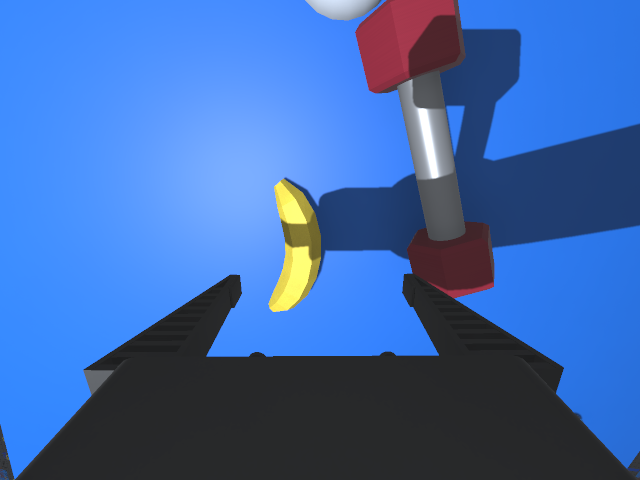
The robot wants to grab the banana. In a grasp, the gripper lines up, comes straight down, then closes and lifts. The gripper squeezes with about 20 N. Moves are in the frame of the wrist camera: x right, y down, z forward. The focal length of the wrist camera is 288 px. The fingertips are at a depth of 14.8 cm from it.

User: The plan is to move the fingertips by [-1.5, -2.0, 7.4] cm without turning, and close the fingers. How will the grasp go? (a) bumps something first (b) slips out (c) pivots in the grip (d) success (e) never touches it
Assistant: d

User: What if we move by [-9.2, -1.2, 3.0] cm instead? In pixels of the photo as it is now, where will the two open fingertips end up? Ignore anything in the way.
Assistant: [106, 257] and [240, 256]

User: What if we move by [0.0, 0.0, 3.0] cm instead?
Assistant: [254, 276] and [388, 275]

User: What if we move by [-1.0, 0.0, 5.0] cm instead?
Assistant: [246, 272] and [366, 272]

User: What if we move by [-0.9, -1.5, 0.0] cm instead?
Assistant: [223, 255] and [384, 254]

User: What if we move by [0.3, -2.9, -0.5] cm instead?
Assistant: [243, 227] and [410, 225]

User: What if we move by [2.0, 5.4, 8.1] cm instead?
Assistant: [293, 335] and [398, 335]

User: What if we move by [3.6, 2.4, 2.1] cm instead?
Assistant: [313, 319] and [454, 318]

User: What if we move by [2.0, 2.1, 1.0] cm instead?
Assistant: [283, 319] and [434, 318]
